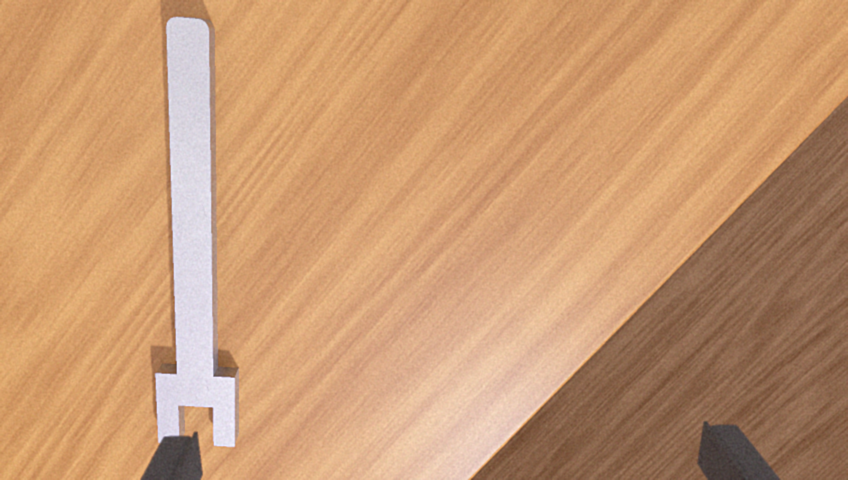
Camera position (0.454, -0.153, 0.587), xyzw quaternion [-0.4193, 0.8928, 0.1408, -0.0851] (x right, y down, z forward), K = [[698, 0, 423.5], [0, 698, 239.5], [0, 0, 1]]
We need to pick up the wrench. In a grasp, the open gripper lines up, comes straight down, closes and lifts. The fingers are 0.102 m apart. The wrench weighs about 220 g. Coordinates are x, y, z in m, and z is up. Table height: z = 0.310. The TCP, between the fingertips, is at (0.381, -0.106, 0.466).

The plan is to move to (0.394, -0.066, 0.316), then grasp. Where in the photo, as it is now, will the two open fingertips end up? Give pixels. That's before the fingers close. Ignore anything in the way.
(206, 263) and (455, 259)

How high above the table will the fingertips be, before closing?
0.006 m

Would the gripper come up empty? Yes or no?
Yes

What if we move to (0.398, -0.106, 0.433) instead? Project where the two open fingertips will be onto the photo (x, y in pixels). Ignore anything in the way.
(184, 321) and (607, 315)

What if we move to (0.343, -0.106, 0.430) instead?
(338, 459) and (718, 451)

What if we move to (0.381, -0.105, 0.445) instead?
(220, 401) and (659, 393)
